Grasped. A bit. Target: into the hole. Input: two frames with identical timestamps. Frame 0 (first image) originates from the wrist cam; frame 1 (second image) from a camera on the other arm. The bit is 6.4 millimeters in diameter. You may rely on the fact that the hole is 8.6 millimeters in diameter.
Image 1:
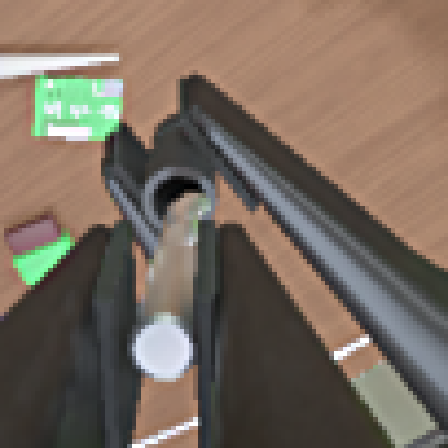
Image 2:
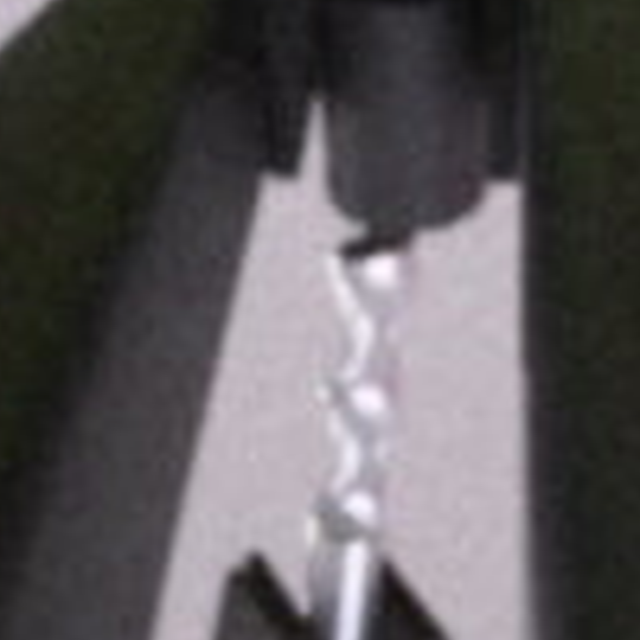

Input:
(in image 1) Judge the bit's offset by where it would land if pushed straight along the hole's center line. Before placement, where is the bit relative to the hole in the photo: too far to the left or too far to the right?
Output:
It's too far to the right.
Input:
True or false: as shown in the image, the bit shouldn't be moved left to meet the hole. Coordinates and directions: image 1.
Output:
False
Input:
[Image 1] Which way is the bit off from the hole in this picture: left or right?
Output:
right
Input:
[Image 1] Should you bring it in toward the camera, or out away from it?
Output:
Out away from it
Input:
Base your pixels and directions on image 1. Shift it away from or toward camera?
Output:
Away
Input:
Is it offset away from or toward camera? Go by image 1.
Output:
Toward
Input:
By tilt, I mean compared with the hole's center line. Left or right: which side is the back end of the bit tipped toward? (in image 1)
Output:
Left
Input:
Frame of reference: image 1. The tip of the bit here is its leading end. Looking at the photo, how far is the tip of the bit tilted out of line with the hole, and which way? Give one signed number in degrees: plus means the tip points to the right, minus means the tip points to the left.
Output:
1.5°
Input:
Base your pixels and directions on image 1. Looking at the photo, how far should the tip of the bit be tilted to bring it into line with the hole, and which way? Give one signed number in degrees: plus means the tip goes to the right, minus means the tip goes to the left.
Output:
-1.5°
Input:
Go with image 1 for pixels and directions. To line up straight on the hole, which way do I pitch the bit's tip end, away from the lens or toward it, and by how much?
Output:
Toward the lens, 12.4°
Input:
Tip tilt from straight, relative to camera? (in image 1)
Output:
12.4° away from the camera.
